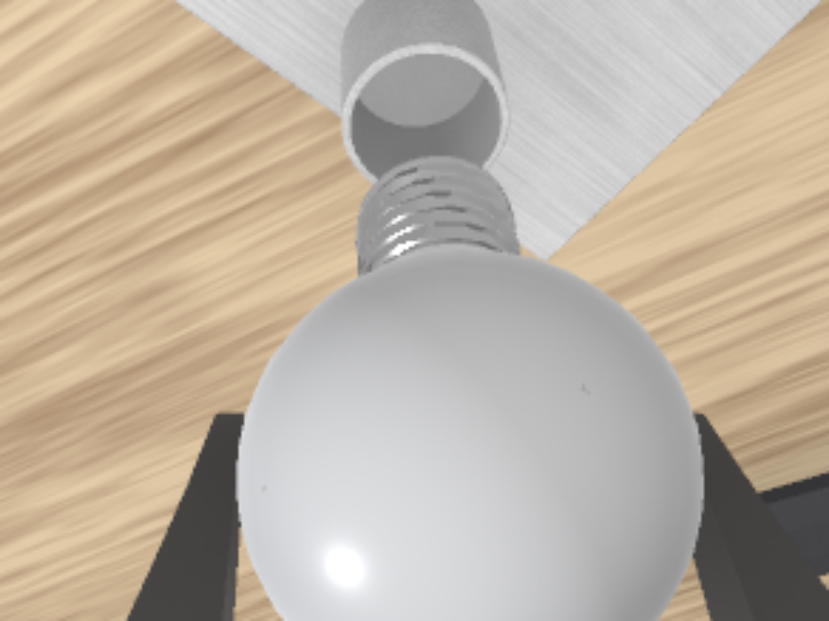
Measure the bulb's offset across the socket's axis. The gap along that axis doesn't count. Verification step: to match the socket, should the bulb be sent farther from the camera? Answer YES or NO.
NO
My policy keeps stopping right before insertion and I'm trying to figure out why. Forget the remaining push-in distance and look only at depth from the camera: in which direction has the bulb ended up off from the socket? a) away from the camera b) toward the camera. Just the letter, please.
a
